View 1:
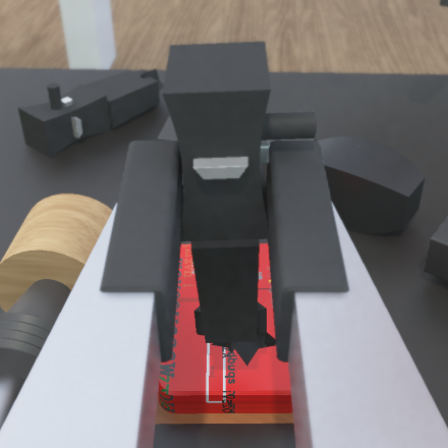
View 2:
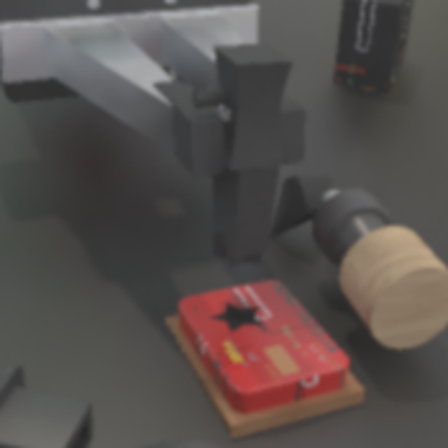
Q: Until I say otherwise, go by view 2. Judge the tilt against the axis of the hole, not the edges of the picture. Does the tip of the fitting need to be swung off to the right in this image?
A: Yes.
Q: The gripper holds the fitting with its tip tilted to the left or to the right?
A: The tip is tilted to the left.
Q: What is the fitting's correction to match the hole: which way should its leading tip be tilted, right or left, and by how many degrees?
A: Right, 2 degrees
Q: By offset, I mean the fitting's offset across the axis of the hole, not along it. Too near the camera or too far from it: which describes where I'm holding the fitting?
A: Too far from it.
